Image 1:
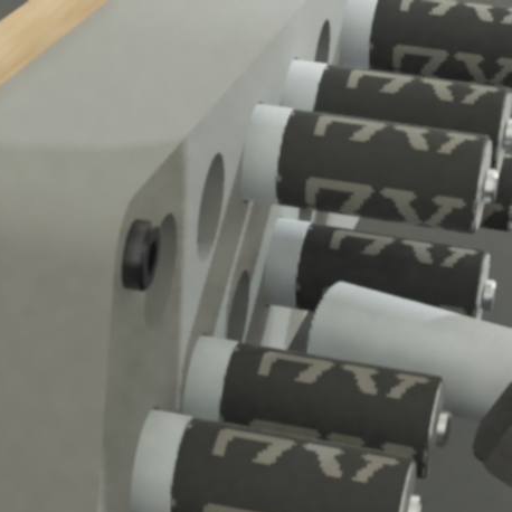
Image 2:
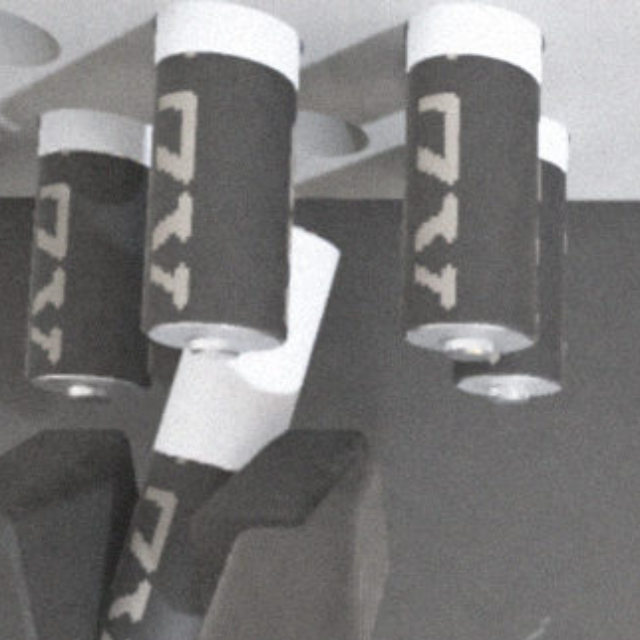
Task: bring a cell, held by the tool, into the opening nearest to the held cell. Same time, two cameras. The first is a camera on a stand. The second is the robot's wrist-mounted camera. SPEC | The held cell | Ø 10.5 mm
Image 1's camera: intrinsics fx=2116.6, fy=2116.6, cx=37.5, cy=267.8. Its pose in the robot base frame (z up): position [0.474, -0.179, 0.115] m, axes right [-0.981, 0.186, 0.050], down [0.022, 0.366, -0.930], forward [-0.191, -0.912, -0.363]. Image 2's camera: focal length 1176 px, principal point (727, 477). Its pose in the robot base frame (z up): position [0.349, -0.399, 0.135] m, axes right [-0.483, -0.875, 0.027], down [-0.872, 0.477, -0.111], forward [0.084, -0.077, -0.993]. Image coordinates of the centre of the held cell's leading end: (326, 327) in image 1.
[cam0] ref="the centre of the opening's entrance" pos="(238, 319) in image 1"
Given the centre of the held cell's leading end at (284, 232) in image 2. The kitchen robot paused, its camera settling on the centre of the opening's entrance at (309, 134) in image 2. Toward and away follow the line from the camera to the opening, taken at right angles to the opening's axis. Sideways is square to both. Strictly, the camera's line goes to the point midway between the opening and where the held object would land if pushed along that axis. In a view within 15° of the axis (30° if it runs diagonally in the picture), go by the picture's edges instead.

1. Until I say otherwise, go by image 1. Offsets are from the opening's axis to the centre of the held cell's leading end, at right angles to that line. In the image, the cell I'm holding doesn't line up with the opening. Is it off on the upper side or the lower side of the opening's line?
upper

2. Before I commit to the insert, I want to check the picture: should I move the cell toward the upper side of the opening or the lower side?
Move it toward the lower side in the picture.

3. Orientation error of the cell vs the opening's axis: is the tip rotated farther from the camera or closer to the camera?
farther

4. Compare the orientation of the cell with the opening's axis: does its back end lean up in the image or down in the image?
down

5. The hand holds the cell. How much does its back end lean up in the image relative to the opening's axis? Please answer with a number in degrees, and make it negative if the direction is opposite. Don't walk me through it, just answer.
-6

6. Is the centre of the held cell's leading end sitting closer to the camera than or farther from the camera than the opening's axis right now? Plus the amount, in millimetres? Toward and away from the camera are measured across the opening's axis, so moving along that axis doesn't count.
closer, 2.0 mm

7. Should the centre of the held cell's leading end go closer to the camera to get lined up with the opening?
no
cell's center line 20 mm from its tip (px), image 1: (499, 377)
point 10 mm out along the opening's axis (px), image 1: (326, 333)
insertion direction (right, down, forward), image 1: [-0.95, -0.16, 0.27]
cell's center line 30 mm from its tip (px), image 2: (191, 539)
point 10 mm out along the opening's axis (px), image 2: (305, 235)
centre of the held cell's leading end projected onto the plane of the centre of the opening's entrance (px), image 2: (288, 129)
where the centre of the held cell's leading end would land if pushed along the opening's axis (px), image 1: (235, 312)
